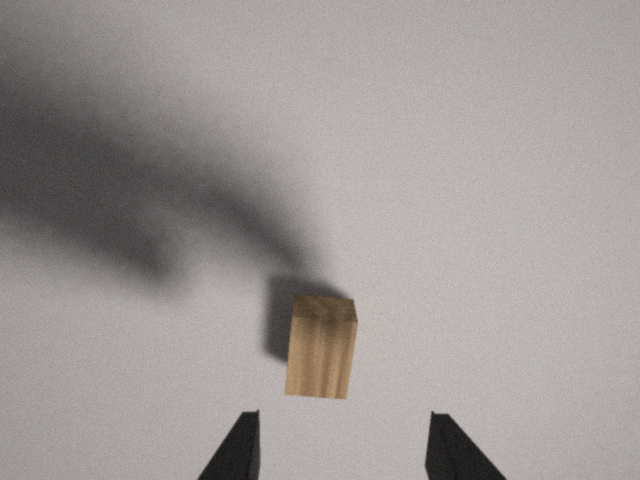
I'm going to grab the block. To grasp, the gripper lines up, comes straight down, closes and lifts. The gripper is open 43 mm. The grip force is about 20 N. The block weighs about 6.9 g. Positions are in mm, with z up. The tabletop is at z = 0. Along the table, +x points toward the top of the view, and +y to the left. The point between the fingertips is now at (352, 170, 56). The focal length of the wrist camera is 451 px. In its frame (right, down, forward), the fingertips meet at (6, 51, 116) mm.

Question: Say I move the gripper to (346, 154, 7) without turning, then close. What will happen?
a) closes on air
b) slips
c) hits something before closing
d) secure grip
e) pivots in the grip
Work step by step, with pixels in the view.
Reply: Open fingertips: (319, 353) and (437, 354)
Their height above the table: 7 mm
Way in: a finger hits the block at (319, 346).
Answer: c

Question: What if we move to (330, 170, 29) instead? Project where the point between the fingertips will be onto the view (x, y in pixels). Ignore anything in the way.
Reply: (337, 433)
